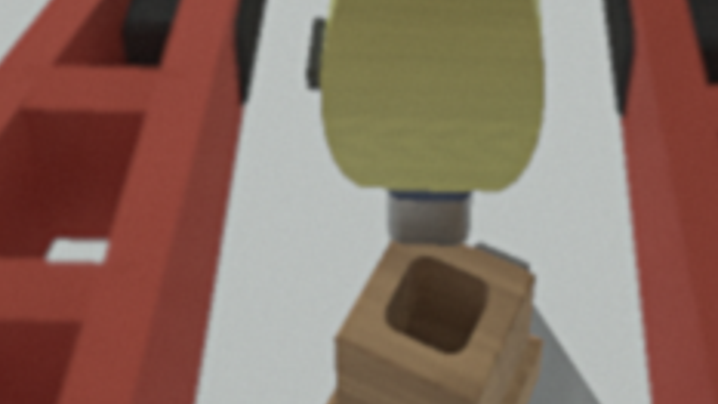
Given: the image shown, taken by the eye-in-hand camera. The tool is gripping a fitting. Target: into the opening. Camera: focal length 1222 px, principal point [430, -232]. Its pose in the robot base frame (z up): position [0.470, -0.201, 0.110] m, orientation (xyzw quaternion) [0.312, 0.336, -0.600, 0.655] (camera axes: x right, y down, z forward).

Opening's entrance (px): [437, 303]
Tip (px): [429, 211]
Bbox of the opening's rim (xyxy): [376, 249, 497, 362]
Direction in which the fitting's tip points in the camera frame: [-0.02, 0.82, 0.57]
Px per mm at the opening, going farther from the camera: 8.0

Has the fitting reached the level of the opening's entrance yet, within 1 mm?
No
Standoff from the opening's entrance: 9.3 mm
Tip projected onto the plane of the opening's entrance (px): [428, 258]
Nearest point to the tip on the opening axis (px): [439, 255]
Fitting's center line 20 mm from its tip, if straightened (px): [432, 94]

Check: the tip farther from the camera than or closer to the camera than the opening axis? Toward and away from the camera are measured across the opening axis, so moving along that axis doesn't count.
Farther

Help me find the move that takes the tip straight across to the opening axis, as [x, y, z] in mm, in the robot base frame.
[3.0, 3.5, -3.6]

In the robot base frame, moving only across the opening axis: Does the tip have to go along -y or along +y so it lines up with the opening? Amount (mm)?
3.5 mm +y

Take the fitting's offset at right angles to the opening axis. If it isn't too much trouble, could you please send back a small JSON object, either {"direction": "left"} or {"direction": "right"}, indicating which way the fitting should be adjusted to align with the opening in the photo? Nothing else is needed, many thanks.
{"direction": "right"}

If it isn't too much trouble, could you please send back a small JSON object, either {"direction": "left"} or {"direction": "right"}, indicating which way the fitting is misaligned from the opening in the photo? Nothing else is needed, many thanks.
{"direction": "left"}

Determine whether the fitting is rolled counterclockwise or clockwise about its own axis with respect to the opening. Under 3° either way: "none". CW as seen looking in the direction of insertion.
Counterclockwise

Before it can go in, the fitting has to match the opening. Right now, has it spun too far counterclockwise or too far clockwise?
counterclockwise

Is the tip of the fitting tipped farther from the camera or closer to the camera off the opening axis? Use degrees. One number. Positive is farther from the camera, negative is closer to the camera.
0.0

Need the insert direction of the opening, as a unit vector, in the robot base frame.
[0.86, -0.38, 0.35]
